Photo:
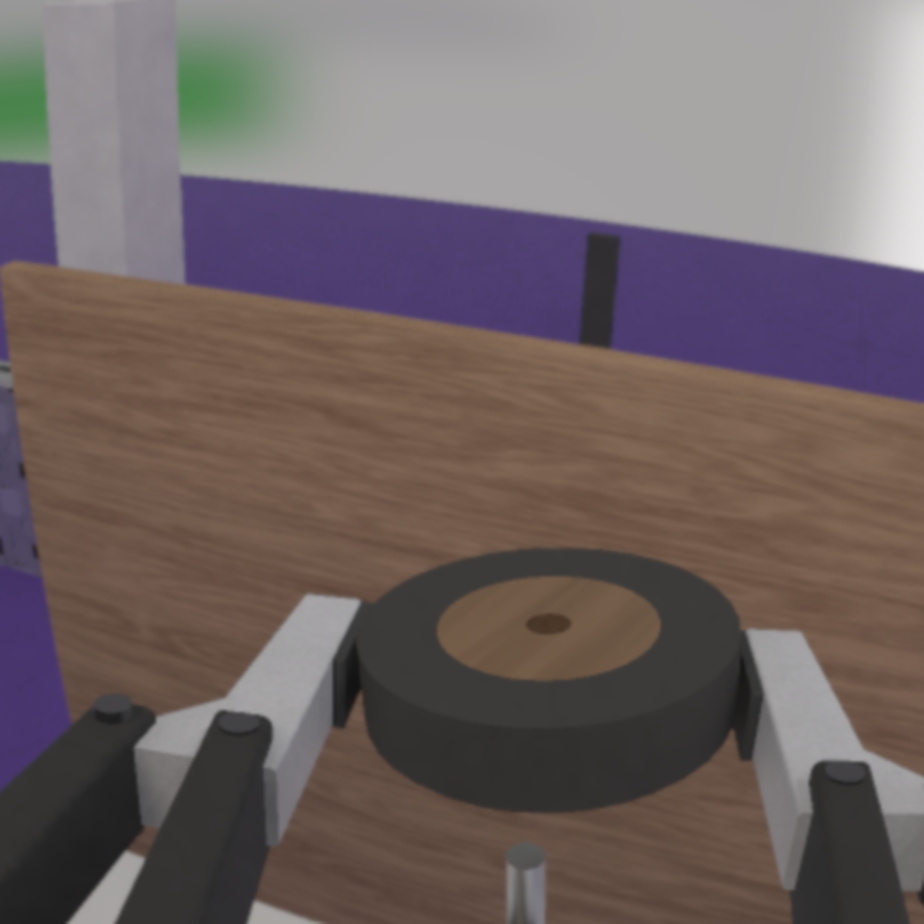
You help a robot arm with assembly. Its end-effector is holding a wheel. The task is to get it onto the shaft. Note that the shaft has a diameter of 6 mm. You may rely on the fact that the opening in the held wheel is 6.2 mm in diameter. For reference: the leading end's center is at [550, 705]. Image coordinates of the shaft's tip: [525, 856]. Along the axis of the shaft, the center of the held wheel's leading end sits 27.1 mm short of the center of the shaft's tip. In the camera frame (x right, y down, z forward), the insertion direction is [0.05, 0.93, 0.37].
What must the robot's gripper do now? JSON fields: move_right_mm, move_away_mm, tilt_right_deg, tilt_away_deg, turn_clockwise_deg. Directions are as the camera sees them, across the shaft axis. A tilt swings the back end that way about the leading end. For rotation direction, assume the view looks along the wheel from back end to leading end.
{"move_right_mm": -3.6, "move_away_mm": -3.2, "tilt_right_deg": 1, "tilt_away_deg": -6, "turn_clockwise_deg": 0}
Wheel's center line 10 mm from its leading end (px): [549, 643]
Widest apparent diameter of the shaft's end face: 39 px
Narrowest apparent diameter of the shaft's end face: 27 px
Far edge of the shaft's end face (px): [526, 842]
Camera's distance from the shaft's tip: 17.2 cm
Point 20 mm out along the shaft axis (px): [524, 758]
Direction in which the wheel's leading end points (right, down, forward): [0.06, 0.96, 0.27]
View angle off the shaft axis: 45°
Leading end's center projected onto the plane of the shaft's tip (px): [549, 841]
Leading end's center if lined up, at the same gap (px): [524, 719]
